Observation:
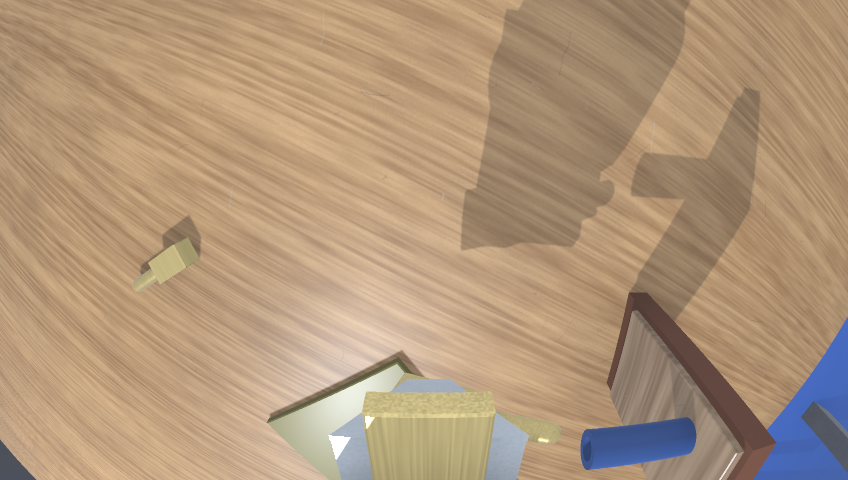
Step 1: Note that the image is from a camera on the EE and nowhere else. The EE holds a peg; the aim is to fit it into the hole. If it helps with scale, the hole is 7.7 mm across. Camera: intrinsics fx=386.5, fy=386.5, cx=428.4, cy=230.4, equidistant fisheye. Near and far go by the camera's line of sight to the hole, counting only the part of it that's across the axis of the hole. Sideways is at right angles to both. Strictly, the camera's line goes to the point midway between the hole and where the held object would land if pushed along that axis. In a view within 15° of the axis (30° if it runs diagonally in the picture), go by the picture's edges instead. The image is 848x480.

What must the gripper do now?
Swing the peg's back end 13° toward the bottom of the picture and 11° toward the viewer, pivoting on its tip. Move the peg 5 mm toward the bottom of the picture and 5 mm toward the viewer. Then slide it straight in.

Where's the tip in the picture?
x=560, y=435

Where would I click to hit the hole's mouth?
x=587, y=449

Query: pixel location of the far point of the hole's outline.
x=582, y=449

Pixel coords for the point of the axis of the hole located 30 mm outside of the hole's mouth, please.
x=486, y=453

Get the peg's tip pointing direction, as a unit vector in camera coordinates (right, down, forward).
[0.93, 0.12, -0.35]

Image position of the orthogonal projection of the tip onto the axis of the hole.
x=565, y=451

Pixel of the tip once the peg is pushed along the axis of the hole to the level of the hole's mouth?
x=581, y=433

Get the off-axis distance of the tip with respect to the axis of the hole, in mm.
7 mm
